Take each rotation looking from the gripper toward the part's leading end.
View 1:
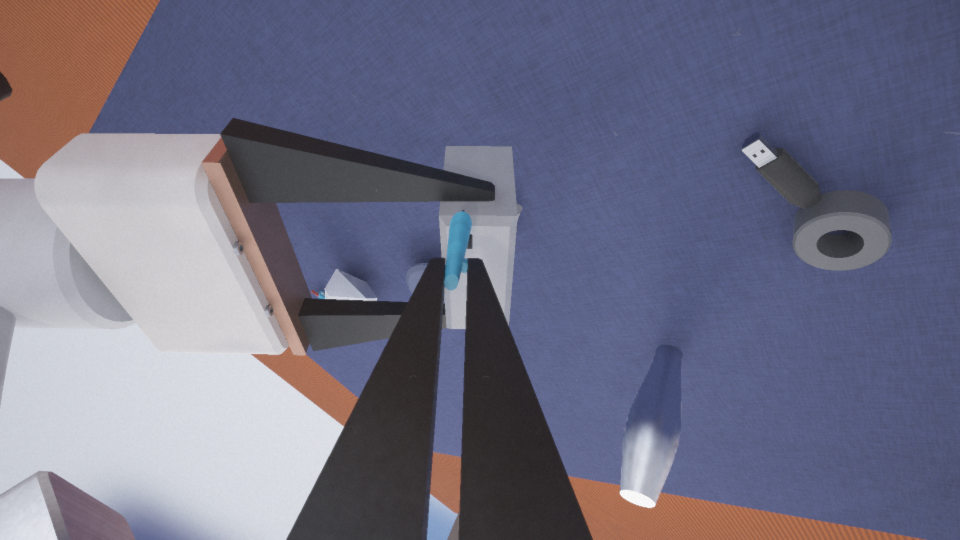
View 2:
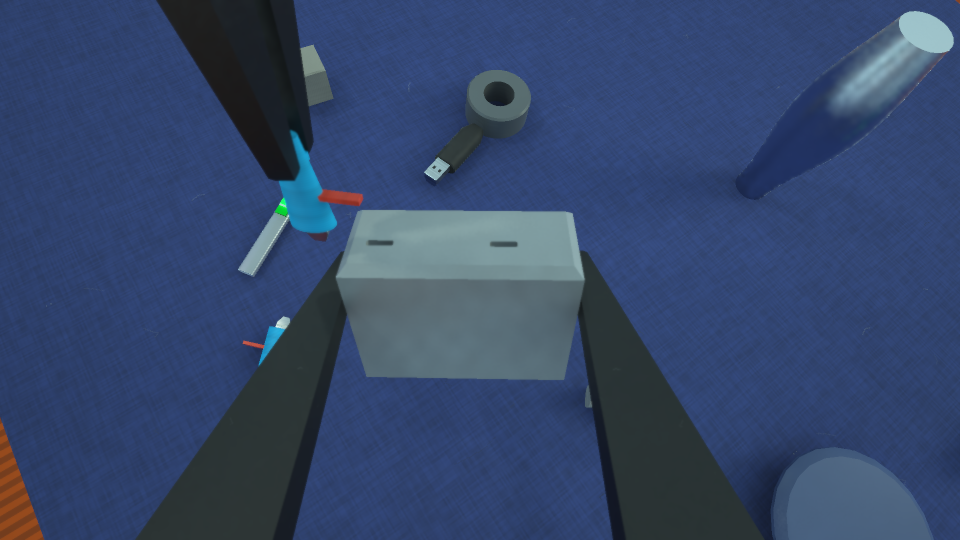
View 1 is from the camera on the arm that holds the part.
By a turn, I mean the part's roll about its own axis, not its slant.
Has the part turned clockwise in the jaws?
yes

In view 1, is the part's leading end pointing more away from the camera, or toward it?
away
